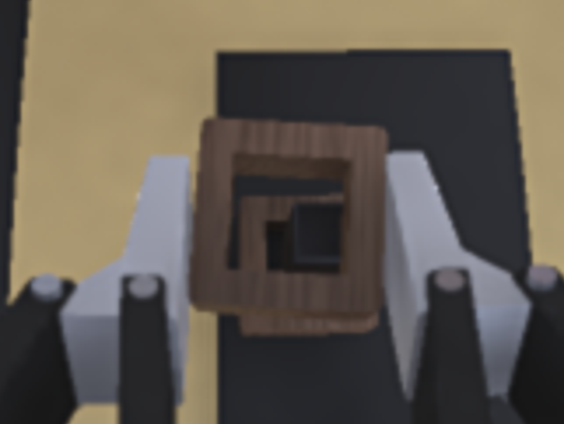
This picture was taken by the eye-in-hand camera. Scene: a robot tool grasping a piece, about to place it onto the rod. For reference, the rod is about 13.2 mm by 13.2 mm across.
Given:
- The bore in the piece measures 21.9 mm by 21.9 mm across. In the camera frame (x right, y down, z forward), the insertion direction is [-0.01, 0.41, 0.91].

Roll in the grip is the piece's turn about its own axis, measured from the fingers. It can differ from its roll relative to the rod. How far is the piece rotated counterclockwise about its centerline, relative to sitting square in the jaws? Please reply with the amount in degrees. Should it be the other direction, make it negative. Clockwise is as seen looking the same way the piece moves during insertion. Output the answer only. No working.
-4

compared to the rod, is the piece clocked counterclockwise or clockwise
clockwise

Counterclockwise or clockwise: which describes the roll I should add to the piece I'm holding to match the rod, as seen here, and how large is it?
Counterclockwise, 4°.

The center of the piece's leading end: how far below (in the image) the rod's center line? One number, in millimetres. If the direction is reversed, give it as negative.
1.9

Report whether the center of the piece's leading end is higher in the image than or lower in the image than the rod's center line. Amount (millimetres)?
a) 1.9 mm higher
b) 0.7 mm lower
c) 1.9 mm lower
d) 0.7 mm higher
c

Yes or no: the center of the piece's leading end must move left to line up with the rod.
No

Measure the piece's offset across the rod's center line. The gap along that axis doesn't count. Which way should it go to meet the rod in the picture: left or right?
Right
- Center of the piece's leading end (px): [286, 230]
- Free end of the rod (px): [325, 231]
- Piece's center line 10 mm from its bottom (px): [288, 219]
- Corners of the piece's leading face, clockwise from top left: [205, 141], [376, 151], [371, 321], [191, 311]
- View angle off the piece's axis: 12 degrees
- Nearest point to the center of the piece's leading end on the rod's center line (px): [331, 220]
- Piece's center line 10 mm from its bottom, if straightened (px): [289, 220]
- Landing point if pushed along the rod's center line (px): [283, 240]
